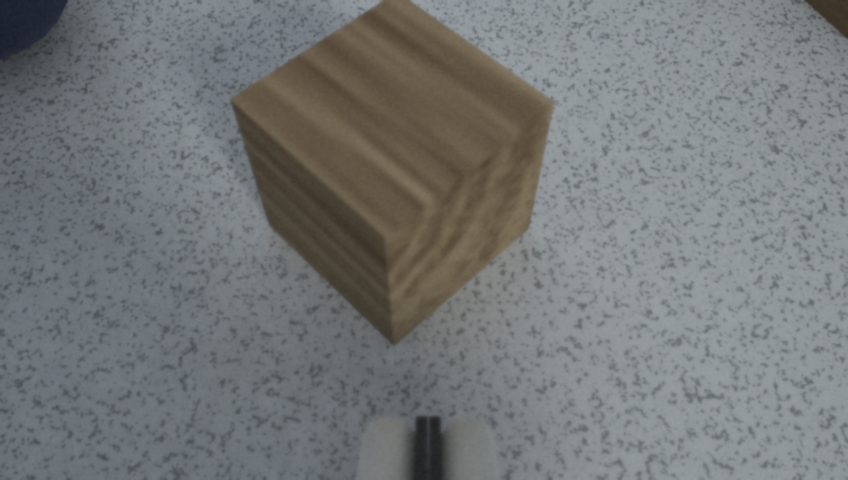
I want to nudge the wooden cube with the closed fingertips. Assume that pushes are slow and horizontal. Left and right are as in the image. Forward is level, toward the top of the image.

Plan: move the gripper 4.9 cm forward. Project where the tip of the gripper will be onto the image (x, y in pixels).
(425, 215)

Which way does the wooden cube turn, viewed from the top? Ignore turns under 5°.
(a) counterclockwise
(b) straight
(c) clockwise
b
